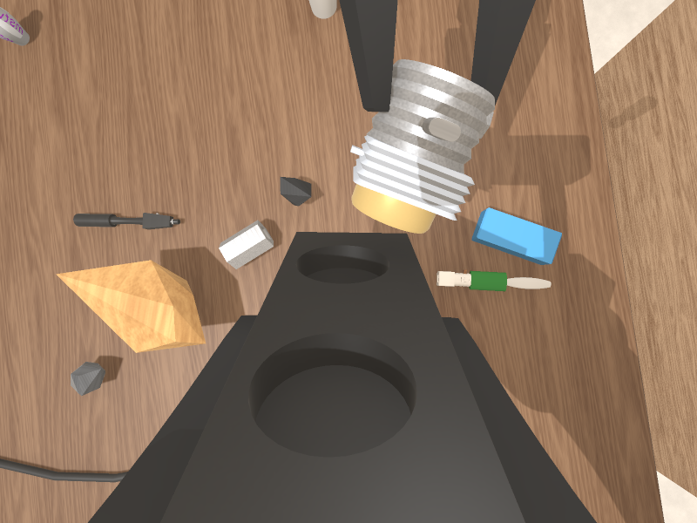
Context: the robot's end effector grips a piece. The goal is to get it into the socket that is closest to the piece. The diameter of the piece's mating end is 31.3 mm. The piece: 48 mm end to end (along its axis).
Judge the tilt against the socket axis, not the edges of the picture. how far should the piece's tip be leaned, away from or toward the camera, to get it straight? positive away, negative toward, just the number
+2°

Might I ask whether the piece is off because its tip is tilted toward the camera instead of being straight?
Yes

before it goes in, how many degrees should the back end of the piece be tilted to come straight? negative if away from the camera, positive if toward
+2°

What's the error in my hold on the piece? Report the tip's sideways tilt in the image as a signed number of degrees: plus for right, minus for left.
-19°

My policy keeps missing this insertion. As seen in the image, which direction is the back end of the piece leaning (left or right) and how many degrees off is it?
Right, 19 degrees

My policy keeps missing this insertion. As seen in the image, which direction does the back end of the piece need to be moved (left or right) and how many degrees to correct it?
Left, 19 degrees

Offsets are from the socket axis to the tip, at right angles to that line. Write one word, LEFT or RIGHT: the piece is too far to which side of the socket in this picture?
RIGHT

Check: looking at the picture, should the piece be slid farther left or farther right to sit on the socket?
Farther left

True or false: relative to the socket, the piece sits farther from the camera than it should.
True
